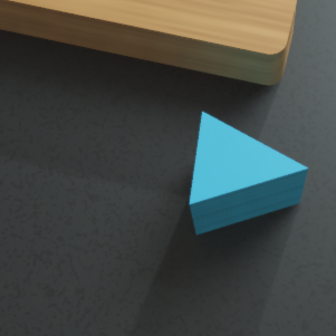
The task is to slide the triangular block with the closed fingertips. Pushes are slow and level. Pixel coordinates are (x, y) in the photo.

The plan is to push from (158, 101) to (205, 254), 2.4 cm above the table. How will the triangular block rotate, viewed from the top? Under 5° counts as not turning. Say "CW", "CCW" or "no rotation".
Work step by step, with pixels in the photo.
In the photo, it goes mostly down.
The center of mass is at (234, 179). Projected to the push's height, it's at (233, 173).
The push's line passes left of the center of mass.
Pushing down, left of the center of mass, turns it counterclockwise.
Answer: CCW
